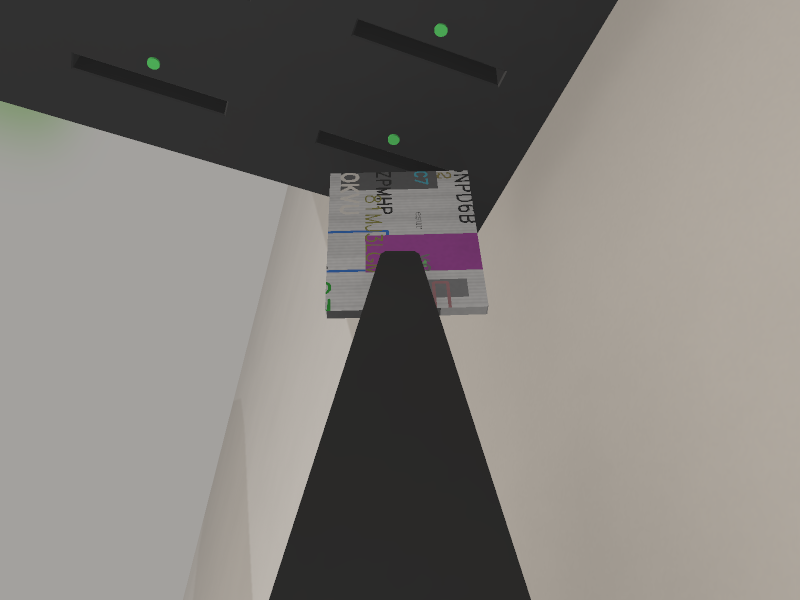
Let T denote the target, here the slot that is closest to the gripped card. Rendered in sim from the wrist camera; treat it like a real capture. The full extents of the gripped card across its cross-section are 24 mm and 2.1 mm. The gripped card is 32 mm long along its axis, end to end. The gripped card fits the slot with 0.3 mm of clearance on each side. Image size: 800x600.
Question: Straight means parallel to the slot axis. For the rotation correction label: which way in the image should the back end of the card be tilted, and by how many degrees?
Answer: Left, 3.7°
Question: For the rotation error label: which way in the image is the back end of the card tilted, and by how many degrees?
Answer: Right, 3.7°
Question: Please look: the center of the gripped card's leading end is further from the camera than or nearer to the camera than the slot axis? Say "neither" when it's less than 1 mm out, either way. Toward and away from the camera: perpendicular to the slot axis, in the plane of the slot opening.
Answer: further
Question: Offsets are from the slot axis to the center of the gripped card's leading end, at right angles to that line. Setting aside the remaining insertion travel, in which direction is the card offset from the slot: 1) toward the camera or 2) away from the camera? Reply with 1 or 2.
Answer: 2
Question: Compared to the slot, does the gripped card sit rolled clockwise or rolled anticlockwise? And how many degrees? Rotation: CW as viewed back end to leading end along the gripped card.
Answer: anticlockwise, 20.0 degrees
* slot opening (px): (385, 158)
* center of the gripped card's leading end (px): (399, 175)
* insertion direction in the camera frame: [0.03, -0.74, 0.67]
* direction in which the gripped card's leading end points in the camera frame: [-0.04, -0.74, 0.67]
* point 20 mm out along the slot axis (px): (380, 235)
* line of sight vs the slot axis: 37.1 degrees
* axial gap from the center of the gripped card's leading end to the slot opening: 2.6 mm
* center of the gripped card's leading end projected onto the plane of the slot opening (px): (399, 166)
